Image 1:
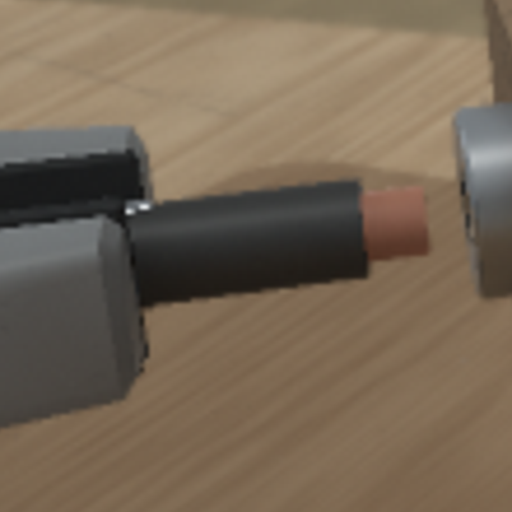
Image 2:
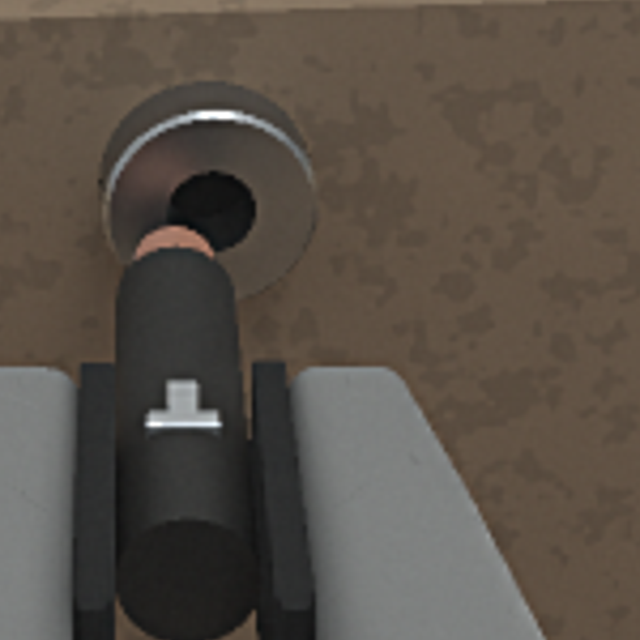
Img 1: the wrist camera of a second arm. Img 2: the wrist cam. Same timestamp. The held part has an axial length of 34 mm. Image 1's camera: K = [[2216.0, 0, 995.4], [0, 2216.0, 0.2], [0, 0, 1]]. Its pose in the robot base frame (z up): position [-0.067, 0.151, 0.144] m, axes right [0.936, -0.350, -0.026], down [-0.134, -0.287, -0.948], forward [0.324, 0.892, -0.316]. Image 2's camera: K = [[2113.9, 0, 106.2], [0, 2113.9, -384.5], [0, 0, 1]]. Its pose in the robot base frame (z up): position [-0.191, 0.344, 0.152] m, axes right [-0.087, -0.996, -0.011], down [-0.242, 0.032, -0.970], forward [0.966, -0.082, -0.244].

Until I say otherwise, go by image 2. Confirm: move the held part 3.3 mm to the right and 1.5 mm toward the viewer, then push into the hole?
No. Tilt the held part's back end 3.5° to the right, pivoting on its leading end. Then make that move, and push it straight in.

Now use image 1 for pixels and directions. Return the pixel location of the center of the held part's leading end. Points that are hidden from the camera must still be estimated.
(427, 219)

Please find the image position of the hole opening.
(465, 205)

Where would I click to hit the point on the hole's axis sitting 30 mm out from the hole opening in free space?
(78, 263)

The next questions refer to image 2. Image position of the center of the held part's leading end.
(174, 261)

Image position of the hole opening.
(211, 212)

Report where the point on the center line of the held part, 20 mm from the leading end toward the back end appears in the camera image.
(181, 430)

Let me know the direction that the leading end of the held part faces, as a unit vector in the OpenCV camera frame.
[0.01, -0.24, 0.97]

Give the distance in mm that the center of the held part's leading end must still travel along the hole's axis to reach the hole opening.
3.1 mm

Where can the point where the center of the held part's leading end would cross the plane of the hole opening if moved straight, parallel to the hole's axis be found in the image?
(170, 238)

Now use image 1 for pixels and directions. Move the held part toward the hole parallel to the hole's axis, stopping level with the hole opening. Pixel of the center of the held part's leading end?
(464, 214)
